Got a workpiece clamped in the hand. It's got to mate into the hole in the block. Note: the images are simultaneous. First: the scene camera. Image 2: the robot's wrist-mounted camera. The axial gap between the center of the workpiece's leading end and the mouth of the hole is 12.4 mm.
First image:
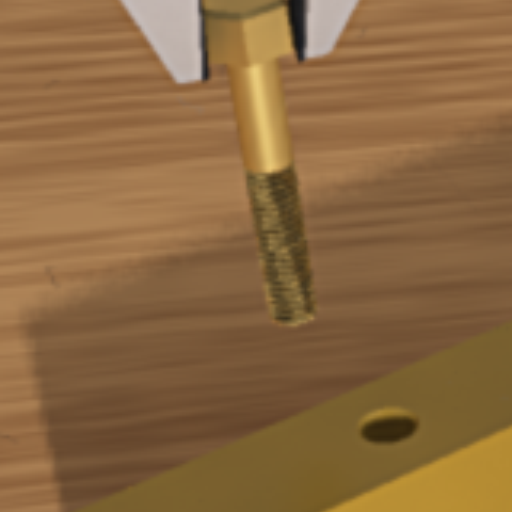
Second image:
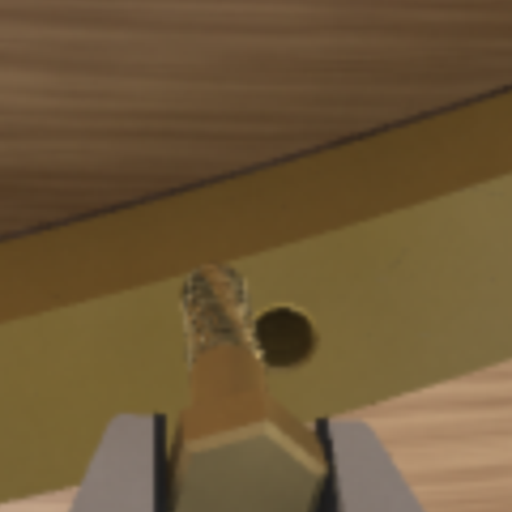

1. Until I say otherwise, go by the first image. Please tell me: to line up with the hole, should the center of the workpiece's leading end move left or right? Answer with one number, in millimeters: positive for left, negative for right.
-9.2
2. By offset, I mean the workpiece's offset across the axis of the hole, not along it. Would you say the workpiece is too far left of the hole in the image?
Yes
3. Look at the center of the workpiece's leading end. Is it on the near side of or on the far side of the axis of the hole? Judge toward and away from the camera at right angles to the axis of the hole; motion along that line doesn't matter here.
Far side
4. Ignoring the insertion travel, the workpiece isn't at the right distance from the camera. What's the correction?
Bring it closer to the camera.
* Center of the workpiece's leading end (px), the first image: [293, 313]
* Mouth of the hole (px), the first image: [388, 425]
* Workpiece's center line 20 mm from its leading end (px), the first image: [268, 161]
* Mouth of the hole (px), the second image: [281, 339]
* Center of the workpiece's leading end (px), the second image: [213, 292]
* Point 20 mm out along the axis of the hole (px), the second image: [305, 420]
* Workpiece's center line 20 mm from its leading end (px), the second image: [227, 378]
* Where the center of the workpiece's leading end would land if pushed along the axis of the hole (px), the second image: [206, 250]
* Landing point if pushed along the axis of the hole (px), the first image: [307, 400]
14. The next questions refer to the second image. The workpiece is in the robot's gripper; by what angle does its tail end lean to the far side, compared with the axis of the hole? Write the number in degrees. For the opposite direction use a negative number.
0
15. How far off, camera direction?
11.0 mm too close to the camera.
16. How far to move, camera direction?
11.0 mm away from the camera.
